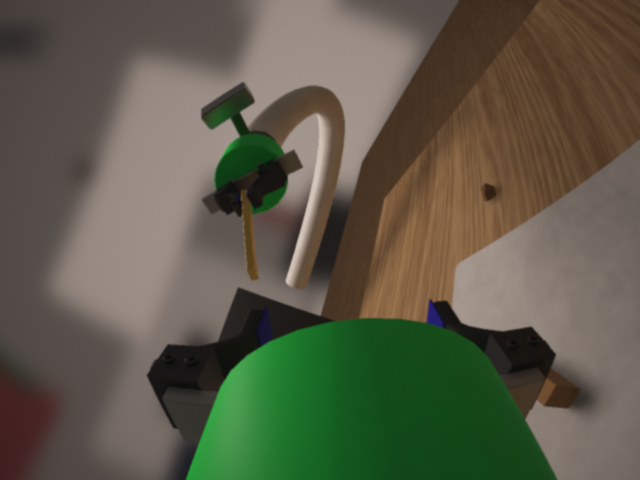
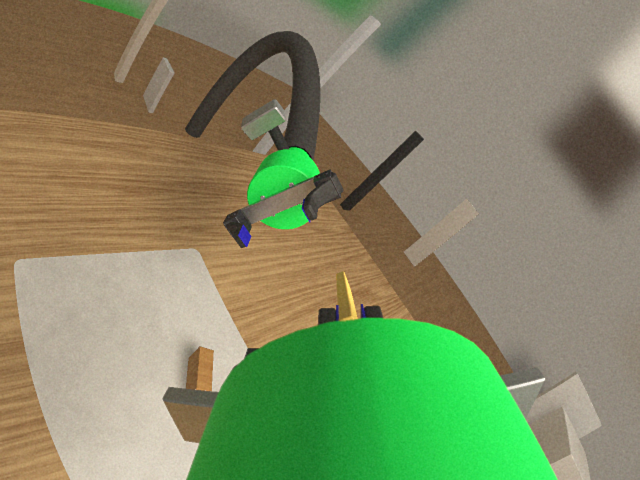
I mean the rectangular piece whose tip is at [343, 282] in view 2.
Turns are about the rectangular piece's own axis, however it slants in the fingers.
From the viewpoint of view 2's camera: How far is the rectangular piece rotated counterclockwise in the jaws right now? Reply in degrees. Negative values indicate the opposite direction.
18

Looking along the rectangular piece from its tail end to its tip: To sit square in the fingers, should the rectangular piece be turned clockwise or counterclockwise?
clockwise

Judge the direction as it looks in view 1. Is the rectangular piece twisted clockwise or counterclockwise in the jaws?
clockwise

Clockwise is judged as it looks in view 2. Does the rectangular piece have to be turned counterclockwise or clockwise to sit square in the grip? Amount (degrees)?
18 degrees clockwise

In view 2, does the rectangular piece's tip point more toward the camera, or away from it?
away

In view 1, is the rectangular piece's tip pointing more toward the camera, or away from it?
toward
